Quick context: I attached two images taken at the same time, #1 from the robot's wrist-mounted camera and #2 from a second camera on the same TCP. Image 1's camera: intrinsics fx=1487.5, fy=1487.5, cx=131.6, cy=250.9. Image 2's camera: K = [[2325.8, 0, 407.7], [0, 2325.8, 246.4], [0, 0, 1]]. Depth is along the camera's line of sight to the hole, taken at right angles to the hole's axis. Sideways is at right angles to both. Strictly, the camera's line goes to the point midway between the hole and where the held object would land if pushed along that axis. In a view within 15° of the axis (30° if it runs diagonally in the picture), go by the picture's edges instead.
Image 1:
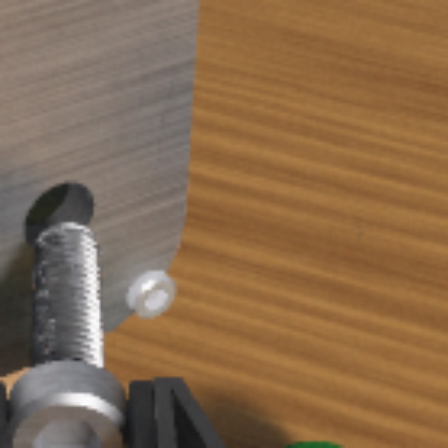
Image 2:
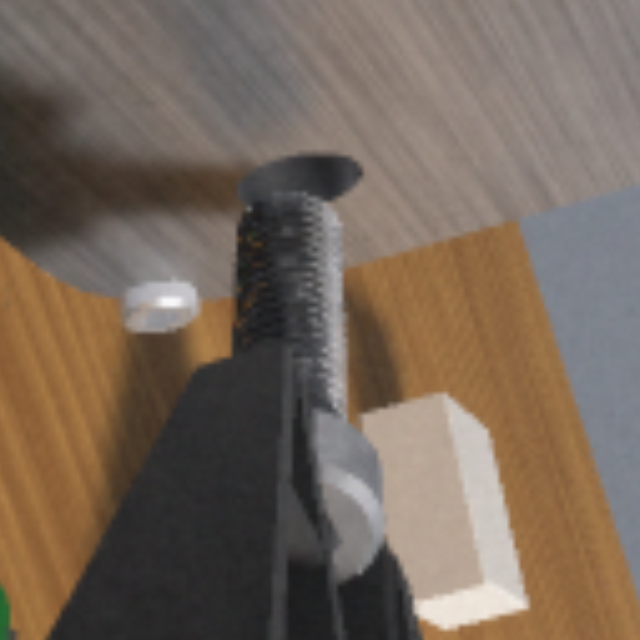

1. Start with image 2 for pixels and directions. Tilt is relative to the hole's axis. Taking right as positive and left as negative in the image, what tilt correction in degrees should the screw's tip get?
-6.4°
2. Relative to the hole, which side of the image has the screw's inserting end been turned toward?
Right
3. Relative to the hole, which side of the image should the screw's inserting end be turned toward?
Left
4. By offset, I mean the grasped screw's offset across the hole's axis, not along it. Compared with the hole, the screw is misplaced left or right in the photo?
Left
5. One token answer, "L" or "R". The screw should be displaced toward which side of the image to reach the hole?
R
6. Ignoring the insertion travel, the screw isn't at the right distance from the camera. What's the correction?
Move it farther from the camera.
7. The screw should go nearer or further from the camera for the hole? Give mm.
Further, 1.1 mm.
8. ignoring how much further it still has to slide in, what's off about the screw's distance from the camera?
it's too close
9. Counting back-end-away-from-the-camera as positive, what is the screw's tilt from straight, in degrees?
-29.4 degrees
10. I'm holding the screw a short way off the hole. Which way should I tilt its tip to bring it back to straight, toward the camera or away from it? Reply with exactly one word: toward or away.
toward
